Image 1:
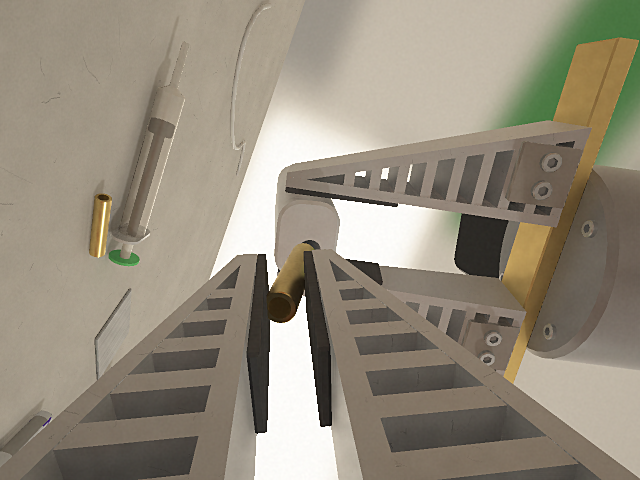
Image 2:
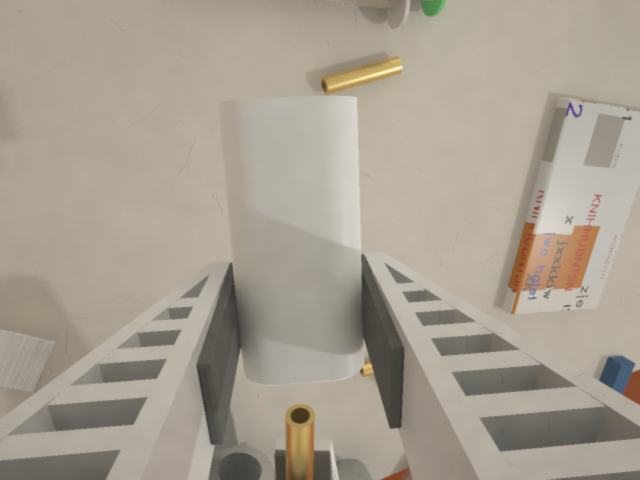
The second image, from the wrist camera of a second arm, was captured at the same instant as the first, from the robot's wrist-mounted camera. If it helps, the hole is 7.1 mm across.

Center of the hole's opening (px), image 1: (309, 250)
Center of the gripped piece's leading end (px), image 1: (303, 255)
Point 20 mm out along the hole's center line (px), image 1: (314, 280)
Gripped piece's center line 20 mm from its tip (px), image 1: (290, 284)
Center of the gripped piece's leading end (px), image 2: (300, 415)
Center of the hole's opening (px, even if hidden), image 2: (318, 362)
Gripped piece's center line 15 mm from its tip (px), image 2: (299, 459)
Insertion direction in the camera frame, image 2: [-0.05, -0.97, -0.23]
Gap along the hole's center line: 15 mm
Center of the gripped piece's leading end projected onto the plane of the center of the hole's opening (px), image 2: (296, 357)
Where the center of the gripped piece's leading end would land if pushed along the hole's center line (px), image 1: (300, 235)

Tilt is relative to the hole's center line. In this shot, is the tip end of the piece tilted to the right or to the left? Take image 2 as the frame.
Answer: It's tilted to the right.

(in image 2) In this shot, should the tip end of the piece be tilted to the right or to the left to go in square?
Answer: It should be tilted to the left.

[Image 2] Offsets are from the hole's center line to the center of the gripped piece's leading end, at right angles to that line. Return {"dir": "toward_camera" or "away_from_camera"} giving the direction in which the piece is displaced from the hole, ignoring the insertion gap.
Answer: {"dir": "away_from_camera"}

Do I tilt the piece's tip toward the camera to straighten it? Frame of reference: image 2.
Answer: No.

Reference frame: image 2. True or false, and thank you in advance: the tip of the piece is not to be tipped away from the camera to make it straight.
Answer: False
